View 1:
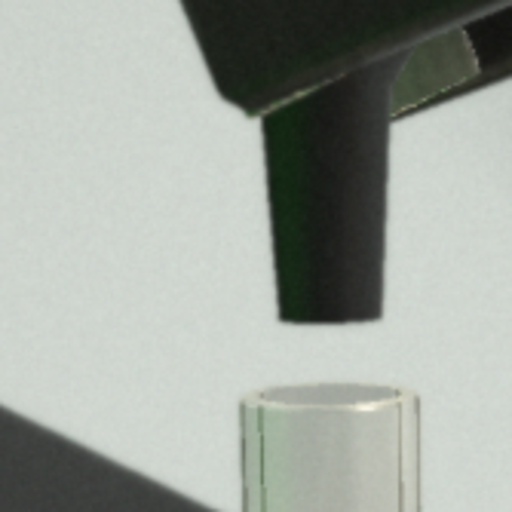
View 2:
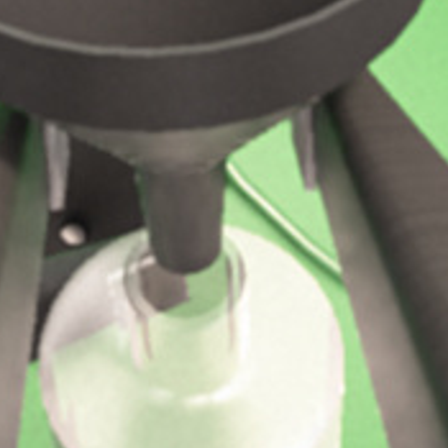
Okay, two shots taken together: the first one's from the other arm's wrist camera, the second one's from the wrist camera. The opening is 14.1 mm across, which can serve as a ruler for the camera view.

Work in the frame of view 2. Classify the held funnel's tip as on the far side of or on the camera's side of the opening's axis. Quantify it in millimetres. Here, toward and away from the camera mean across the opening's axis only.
0.0 mm

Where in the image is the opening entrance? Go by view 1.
(330, 393)

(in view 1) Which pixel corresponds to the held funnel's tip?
(330, 319)

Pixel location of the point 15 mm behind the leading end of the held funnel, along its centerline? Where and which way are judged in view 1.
(326, 165)

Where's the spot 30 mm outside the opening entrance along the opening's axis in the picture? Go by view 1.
(323, 83)

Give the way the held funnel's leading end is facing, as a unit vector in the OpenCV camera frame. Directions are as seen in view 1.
[0.03, 0.99, 0.16]

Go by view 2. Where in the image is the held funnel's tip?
(186, 242)

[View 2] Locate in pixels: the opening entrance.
(184, 273)

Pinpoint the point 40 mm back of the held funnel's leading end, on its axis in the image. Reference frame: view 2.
(172, 40)

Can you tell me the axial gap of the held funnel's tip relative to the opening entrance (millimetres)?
7.3 mm

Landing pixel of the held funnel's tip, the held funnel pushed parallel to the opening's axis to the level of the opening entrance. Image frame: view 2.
(188, 273)

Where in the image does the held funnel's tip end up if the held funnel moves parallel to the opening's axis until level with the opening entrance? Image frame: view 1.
(332, 393)
